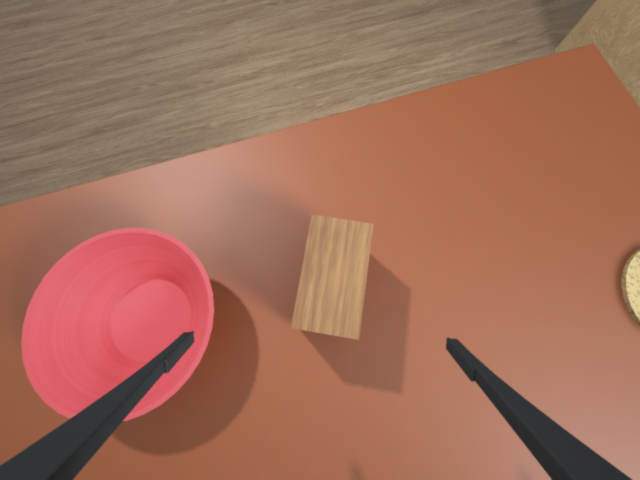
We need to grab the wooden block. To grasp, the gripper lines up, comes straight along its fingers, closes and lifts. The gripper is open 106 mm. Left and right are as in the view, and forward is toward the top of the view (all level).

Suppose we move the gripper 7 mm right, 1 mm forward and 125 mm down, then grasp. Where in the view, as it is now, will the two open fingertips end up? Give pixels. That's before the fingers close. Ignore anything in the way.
(264, 329) and (393, 332)

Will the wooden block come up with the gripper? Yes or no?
No

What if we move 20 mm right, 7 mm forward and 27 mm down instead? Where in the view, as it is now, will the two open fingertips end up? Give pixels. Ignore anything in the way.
(256, 320) and (463, 325)

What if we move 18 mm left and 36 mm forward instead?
(163, 252) and (397, 258)
